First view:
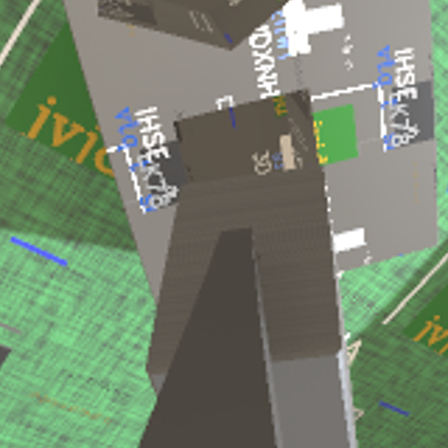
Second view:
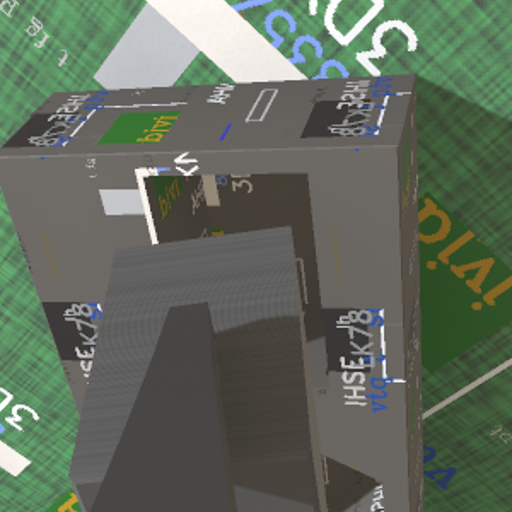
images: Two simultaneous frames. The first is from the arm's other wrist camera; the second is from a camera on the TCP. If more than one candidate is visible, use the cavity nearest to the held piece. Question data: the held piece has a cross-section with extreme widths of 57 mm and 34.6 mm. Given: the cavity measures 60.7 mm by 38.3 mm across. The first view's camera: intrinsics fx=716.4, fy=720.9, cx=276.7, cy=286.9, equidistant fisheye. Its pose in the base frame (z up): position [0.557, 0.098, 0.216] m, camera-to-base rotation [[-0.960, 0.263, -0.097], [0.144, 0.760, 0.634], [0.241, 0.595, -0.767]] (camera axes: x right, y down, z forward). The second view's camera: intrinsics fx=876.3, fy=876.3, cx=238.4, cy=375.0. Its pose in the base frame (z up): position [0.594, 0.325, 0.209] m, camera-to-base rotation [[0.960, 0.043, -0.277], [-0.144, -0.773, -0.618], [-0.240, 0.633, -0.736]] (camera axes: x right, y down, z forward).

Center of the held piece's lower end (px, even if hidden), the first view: (270, 266)
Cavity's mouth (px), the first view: (259, 197)
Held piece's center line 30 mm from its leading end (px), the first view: (269, 345)
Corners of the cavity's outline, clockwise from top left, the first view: (172, 121), (309, 88), (331, 261), (216, 293)
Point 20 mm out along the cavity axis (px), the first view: (275, 234)
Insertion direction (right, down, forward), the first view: [-0.24, -0.59, 0.77]
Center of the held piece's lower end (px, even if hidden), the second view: (226, 350)
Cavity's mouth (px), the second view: (242, 288)
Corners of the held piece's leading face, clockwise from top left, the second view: (121, 250), (286, 228), (315, 434), (177, 449)
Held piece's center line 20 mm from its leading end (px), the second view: (225, 411)
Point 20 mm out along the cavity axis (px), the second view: (221, 338)
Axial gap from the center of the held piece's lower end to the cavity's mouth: 28.5 mm
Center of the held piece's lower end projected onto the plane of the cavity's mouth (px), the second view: (256, 277)
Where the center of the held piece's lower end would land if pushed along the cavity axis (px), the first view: (248, 210)
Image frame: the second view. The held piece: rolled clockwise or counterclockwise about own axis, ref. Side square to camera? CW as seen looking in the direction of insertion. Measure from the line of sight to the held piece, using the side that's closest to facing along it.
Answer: Counterclockwise
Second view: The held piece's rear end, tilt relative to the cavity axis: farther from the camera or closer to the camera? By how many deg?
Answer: Closer, 6 degrees
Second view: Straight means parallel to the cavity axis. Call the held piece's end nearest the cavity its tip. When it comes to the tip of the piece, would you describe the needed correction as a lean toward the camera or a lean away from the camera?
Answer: Toward
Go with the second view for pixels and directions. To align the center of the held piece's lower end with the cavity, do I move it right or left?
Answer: Left
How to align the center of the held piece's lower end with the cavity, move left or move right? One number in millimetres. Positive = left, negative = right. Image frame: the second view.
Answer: +2.0
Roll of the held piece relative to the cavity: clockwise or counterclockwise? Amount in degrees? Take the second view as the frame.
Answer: Counterclockwise, 1 degree
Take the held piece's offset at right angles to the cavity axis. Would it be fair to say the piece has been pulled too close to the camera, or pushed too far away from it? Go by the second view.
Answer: pulled
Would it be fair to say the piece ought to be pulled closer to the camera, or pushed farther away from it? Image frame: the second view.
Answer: pushed
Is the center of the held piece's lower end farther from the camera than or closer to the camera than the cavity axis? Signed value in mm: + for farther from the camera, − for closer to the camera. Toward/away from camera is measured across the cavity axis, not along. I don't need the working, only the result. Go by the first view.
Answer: +2.7
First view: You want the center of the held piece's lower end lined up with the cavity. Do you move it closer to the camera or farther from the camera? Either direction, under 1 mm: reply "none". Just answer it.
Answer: Closer
